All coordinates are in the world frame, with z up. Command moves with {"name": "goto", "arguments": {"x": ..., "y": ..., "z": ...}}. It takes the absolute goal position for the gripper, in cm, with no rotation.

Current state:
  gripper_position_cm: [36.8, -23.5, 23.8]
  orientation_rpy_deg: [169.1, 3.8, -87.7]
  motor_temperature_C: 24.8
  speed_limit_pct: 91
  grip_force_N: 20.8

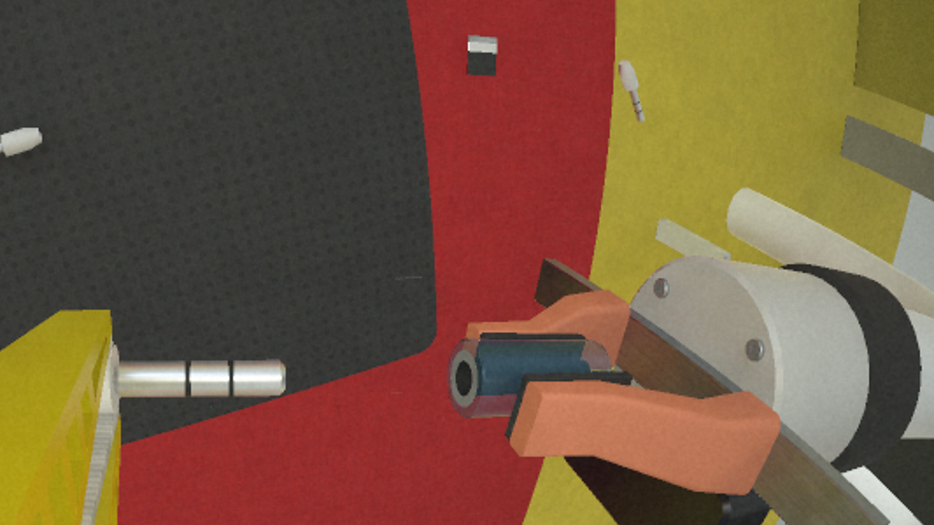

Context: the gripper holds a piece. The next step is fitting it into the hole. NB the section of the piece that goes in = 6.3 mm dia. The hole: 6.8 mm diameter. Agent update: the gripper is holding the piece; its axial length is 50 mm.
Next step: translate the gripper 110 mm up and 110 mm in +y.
{"name": "goto", "arguments": {"x": 36.8, "y": -12.5, "z": 34.8}}
